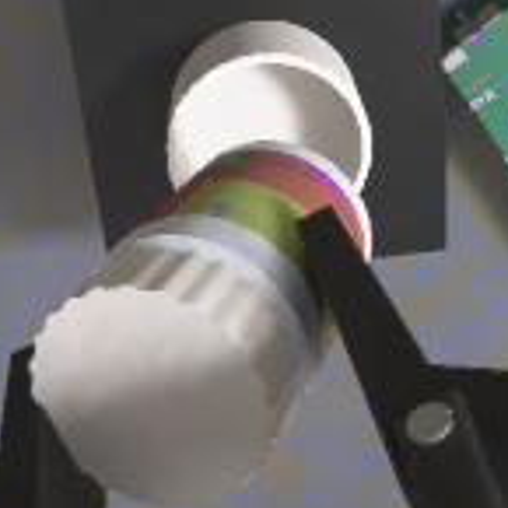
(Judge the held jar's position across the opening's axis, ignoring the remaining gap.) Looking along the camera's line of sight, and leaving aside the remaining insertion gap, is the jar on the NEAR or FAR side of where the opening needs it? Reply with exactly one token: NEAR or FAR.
FAR

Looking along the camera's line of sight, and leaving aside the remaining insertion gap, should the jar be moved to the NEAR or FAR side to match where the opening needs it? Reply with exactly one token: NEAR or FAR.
NEAR

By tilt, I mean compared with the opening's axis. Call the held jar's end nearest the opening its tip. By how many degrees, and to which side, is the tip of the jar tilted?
18° to the right

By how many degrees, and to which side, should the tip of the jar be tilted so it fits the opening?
18° to the left

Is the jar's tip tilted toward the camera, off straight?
No.

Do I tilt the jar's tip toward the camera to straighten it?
Yes.

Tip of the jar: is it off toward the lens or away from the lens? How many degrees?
Away from the lens, 8°
